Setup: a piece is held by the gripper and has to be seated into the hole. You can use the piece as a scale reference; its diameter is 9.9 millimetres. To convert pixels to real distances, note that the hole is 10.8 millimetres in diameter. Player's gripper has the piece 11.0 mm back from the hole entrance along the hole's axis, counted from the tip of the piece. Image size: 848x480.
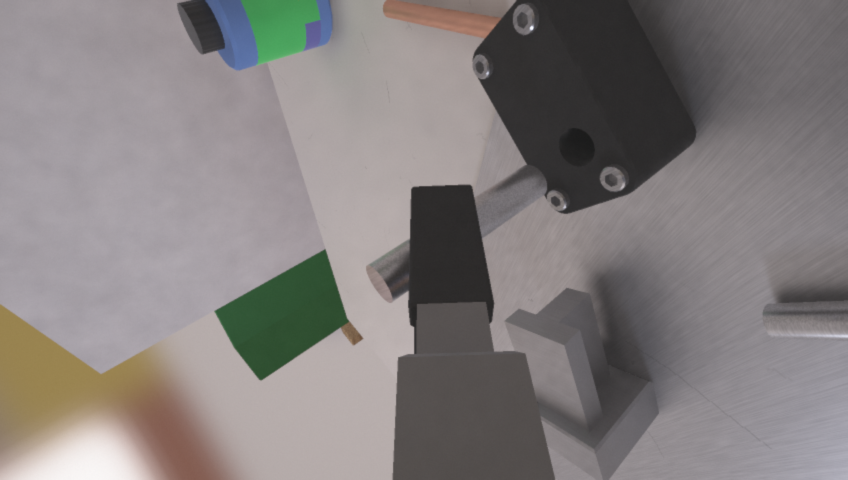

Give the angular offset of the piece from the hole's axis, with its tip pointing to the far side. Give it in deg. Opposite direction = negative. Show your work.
If it were straight, the piece would be seen about 47° from end-on
It's seen about 48° from end-on
Its rear end leans 48 - 47 = 1° to the far side, so its tip points to the near side
Final answer: -1

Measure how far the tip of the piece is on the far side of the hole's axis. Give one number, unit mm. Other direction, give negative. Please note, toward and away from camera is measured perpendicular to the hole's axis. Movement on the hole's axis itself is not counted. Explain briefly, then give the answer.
Tip at [532, 181], hole at [576, 147]
Gap along the axis ≈ 11.0 mm
Pushed straight in, it lands at [556, 165]
Its miss has a component of 26.0 px to the far side
Scale that way ≈ 2.92 px/mm
Offset = 26.0 / 2.92 = 8.9 mm
Final answer: 8.9

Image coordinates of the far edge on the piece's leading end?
[521, 187]

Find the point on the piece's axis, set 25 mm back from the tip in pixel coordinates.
[466, 225]

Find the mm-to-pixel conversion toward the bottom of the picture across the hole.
3.7

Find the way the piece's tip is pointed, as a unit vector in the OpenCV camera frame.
[0.76, -0.50, 0.41]

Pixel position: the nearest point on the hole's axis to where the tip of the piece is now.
[550, 163]

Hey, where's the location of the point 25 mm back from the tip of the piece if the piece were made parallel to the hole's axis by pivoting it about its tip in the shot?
[466, 223]
